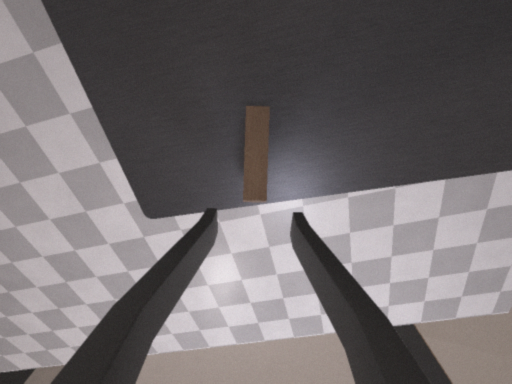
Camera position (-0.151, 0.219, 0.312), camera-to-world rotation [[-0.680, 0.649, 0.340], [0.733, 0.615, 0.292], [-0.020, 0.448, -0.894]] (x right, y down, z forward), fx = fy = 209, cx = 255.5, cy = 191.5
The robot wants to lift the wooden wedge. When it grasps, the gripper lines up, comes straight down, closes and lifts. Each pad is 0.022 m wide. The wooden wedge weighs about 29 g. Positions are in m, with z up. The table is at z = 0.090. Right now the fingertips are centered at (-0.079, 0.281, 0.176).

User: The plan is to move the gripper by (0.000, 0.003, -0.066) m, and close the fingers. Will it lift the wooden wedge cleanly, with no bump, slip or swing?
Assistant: Yes.

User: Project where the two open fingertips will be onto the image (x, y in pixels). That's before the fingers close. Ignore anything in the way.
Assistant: (231, 186) and (284, 189)

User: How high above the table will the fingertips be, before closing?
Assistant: 0.019 m

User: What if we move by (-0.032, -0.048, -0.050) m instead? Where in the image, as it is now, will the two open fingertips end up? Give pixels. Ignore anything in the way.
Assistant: (207, 135) and (273, 138)

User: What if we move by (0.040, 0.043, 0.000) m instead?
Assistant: (228, 274) and (291, 276)
